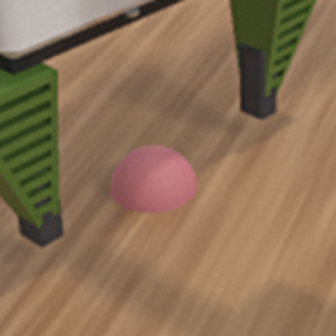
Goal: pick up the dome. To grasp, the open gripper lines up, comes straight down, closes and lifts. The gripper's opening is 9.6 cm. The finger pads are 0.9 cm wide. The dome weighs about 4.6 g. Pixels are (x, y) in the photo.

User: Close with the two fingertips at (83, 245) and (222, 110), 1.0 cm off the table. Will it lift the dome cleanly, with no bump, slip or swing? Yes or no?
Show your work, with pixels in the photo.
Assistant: Way in: clear.
The fingers overlap it by 0.5 cm from their tips.
They meet a corner or a slope.
That's too steep for friction to hold.
Answer: No
